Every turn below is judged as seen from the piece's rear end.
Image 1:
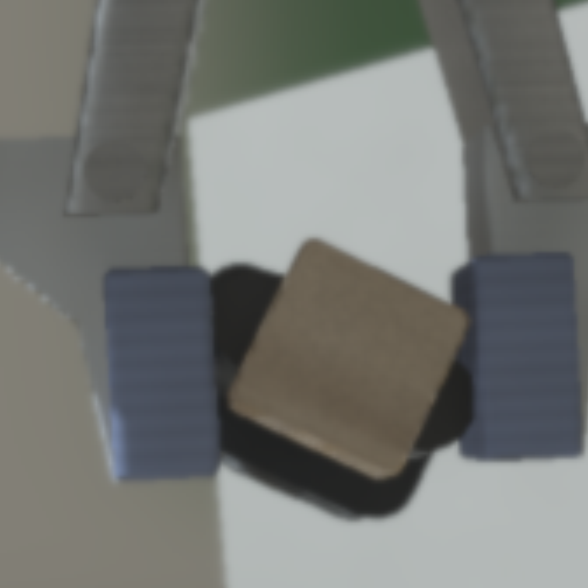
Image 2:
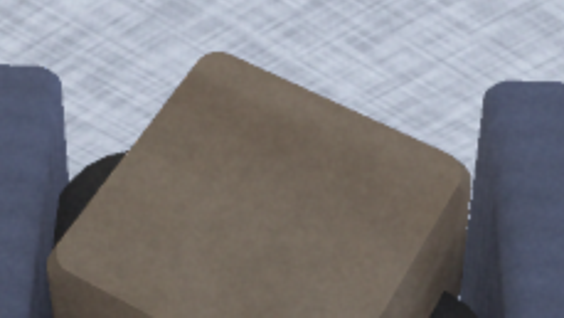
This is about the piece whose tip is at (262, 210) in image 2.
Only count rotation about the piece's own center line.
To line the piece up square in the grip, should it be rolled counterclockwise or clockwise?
Clockwise
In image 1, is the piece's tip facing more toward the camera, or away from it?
Toward
